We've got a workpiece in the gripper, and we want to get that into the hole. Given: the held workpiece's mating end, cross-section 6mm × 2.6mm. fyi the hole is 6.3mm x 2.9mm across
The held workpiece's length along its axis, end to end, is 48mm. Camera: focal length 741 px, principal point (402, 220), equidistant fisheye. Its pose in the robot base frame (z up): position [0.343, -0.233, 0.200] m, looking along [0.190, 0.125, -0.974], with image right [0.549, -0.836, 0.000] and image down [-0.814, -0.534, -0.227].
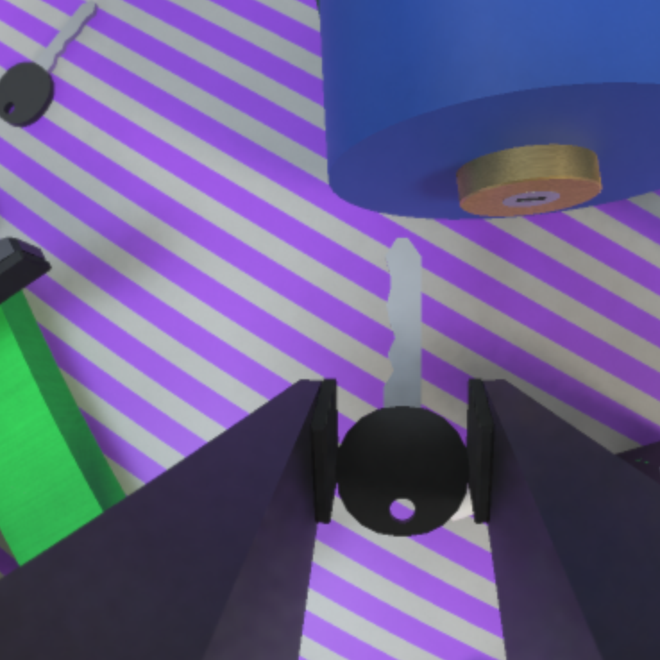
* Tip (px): (402, 239)
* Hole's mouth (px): (531, 199)
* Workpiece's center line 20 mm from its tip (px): (402, 362)
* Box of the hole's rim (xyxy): [515, 196, 547, 202]
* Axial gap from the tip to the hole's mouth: 0.011 m
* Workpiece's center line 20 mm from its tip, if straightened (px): (412, 361)
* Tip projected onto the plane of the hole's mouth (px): (396, 173)
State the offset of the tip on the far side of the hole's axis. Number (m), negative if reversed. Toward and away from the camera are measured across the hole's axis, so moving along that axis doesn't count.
-0.028
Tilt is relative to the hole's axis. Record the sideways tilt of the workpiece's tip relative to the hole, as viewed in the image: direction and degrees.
Right, 5°
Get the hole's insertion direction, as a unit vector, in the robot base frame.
[0.79, 0.62, 0.00]
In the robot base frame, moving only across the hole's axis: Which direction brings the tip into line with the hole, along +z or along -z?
-z
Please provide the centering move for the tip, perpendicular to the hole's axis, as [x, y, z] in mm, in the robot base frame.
[16.8, -21.5, -25.4]
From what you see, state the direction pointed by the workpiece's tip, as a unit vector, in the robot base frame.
[0.84, 0.55, 0.00]
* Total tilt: 5°
